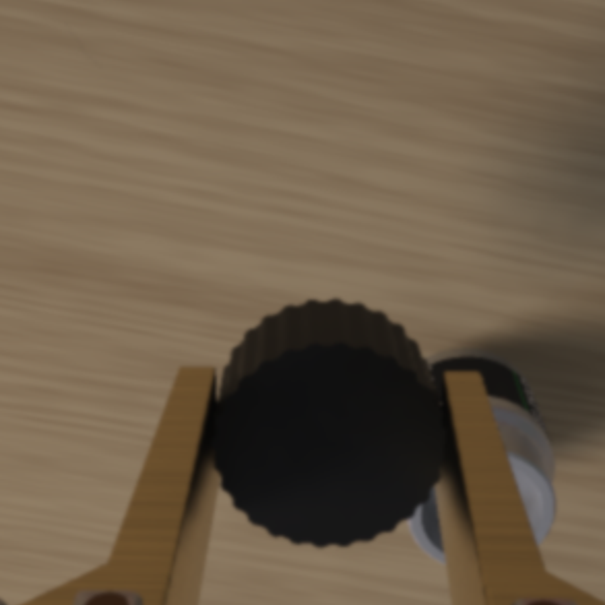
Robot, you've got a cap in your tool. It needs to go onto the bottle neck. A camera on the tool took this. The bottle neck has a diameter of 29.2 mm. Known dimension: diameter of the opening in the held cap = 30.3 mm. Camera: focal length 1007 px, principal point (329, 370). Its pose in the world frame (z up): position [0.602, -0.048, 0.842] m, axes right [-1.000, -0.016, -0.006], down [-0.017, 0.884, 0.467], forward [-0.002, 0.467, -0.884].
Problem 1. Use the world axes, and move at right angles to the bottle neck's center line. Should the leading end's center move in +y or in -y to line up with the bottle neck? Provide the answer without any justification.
+y
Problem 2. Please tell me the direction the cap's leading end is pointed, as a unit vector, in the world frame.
[0.04, 0.05, -1.00]
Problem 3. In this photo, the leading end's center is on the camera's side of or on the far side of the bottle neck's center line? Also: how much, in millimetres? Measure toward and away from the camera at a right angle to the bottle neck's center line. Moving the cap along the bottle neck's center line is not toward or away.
41.2 mm to the camera's side
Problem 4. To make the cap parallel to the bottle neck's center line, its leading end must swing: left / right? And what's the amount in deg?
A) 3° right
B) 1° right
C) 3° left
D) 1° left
A
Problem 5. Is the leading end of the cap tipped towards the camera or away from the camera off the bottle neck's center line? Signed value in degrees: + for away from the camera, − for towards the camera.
+2
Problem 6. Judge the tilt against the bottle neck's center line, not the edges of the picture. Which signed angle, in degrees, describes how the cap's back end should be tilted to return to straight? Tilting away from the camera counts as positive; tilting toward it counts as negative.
+2°
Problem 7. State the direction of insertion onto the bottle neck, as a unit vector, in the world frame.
[0.00, 0.00, -1.00]
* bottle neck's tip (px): (481, 513)
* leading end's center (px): (326, 398)
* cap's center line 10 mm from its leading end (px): (328, 427)
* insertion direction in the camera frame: [0.01, -0.47, 0.88]
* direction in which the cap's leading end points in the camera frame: [-0.04, -0.43, 0.90]
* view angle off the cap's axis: 27°
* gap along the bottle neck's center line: 20.4 mm
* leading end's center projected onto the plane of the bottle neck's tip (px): (327, 341)
